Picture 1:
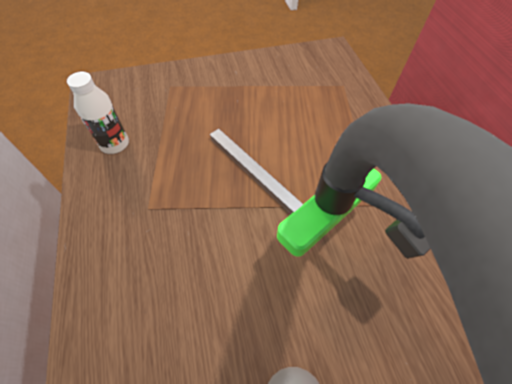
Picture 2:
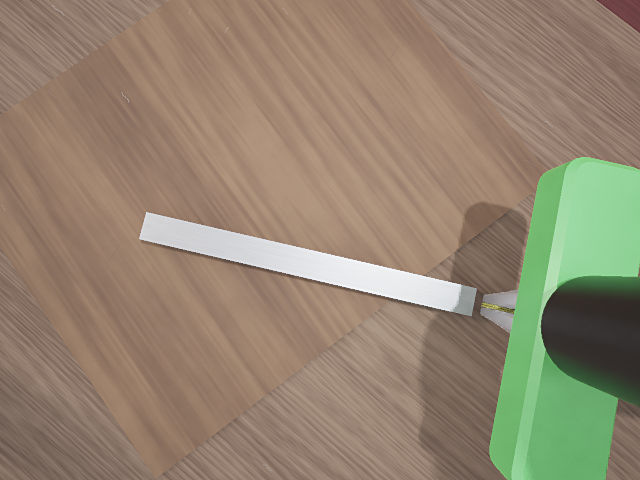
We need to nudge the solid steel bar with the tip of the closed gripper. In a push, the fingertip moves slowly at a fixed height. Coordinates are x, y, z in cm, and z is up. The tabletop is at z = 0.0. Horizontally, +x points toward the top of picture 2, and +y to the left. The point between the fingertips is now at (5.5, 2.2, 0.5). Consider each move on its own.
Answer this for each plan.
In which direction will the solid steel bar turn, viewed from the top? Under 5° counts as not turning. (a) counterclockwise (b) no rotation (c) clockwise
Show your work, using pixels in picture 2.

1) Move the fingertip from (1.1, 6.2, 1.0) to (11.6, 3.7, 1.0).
Center of mass: (307, 263)
Path: (438, 375) to (469, 216)
Looking along the push, its line passes 10.0 cm right of the center of mass.
Pushing on the right turns it counterclockwise.
Answer: a

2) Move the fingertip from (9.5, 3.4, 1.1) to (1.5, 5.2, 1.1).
Center of mass: (307, 263)
Path: (476, 248) to (452, 369)
Looking along the push, its line passes 10.8 cm left of the center of mass.
Pushing on the left turns it clockwise.
Answer: c

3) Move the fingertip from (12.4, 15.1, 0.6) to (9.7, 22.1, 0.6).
Center of mass: (307, 263)
Path: (302, 206) to (200, 244)
Looking along the push, its line passes 3.8 cm right of the center of mass.
Pushing on the right turns it counterclockwise.
Answer: a

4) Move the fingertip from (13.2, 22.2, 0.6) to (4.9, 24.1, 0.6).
Center of mass: (307, 263)
Path: (201, 195) to (169, 316)
Looking along the push, its line passes 8.3 cm right of the center of mass.
Pushing on the right turns it counterclockwise.
Answer: a

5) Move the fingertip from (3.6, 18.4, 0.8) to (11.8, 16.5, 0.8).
Center of mass: (307, 263)
Path: (252, 335) to (281, 214)
Looking along the push, its line passes 2.5 cm left of the center of mass.
Pushing on the left turns it clockwise.
Answer: c

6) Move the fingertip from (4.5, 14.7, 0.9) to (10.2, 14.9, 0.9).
Center of mass: (307, 263)
Path: (307, 322) to (305, 238)
Looking along the push, its line passes 0.1 cm left of the center of mass.
That leaves almost no lever to turn it.
Answer: b
